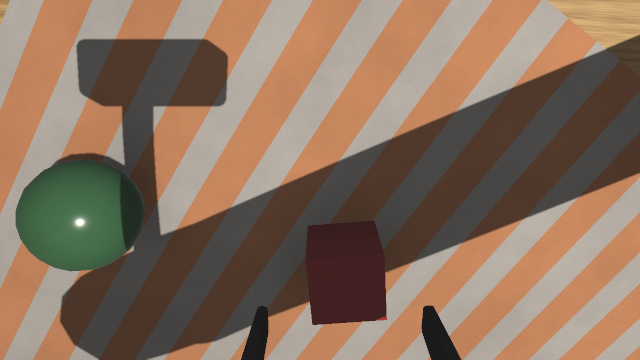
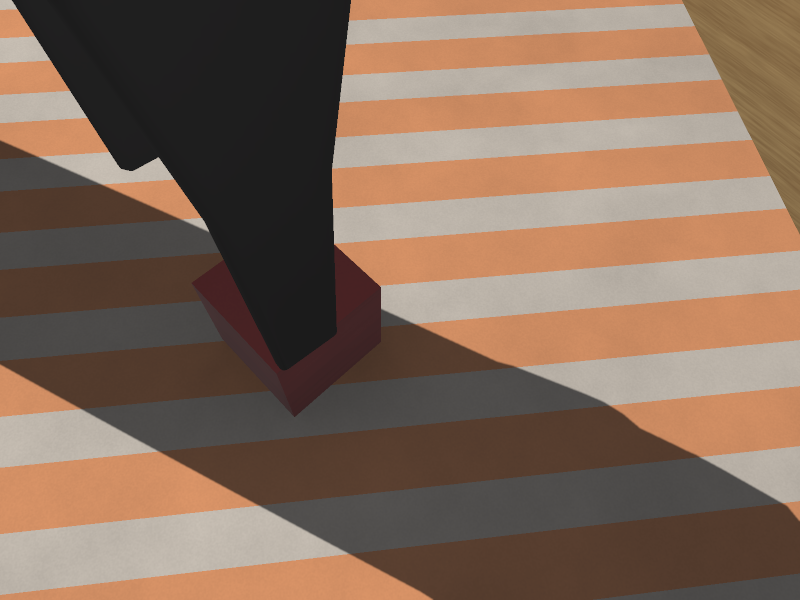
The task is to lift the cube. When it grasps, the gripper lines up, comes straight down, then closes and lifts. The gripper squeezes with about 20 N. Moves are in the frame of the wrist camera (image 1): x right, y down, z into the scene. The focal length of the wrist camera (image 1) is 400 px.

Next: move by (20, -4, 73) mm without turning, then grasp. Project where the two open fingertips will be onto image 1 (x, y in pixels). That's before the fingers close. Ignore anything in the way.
(316, 270) and (423, 270)

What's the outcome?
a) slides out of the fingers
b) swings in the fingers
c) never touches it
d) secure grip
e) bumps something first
e

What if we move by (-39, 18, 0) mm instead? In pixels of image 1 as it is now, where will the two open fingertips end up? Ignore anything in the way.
(176, 359) and (330, 358)

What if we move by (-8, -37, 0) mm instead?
(249, 233) and (403, 232)

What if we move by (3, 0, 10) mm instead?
(277, 311) and (423, 310)

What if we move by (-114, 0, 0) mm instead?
(2, 318) and (156, 317)

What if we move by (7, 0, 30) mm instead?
(290, 297) and (421, 297)

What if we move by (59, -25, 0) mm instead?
(406, 260) and (560, 259)

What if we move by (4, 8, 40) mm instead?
(285, 308) and (410, 307)
